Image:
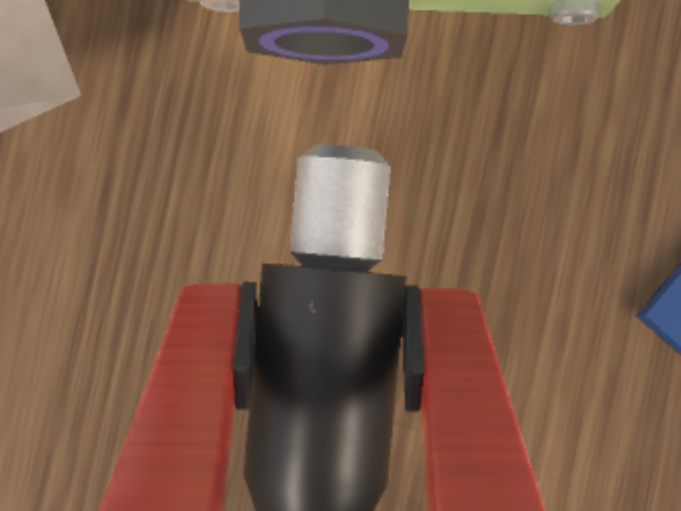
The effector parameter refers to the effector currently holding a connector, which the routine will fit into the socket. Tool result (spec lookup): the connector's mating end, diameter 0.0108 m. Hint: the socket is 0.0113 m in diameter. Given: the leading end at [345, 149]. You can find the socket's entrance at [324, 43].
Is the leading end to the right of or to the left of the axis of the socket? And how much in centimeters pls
Right, 0.3 cm
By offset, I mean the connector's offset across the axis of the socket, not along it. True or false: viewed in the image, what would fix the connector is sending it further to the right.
False
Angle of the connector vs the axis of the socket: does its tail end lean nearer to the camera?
No
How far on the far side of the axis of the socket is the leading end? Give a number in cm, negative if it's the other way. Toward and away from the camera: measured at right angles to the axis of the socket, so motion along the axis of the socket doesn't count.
0.3
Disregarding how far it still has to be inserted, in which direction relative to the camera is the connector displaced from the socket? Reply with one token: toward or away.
away
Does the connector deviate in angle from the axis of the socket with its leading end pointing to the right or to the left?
Right
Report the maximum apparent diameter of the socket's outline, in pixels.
100 px
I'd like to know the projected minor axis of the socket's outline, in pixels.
25 px
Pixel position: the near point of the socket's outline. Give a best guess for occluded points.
[323, 30]
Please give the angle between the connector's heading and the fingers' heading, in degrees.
50 deg
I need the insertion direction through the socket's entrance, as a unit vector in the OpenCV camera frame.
[0.02, -1.00, 0.03]
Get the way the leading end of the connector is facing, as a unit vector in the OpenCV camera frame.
[0.09, -1.00, -0.02]
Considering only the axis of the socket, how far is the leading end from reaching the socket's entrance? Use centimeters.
1.1 cm
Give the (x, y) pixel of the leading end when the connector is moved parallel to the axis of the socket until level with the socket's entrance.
[347, 52]
